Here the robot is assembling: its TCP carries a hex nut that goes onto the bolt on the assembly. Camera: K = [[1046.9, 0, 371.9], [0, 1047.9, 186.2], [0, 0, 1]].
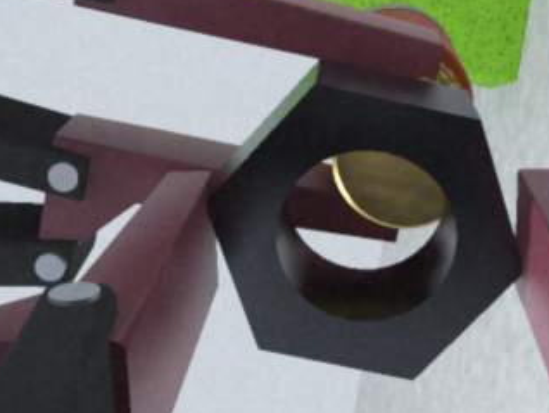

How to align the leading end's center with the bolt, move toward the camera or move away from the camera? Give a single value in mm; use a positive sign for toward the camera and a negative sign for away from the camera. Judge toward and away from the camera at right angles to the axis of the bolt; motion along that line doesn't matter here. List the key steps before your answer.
Leading end at (365, 194), bolt at (407, 158)
Gap along the axis ≈ 0.1 mm
Pushed straight on, it lands at (365, 194)
Its miss has a component of 32.4 px away from the camera
Scale that way ≈ 6.29 px/mm
Offset = 32.4 / 6.29 = 5.2 mm
Answer: 5.2
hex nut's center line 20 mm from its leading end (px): (366, 237)
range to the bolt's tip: 15.9 cm
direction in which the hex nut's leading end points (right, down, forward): [-0.01, -0.28, 0.96]
